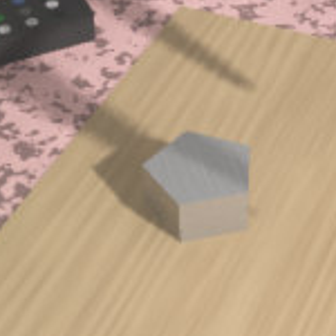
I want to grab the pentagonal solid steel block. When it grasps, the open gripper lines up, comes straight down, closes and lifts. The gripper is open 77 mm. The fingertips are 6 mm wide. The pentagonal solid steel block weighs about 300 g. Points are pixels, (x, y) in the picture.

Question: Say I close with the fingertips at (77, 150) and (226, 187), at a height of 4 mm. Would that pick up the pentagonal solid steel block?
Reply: No
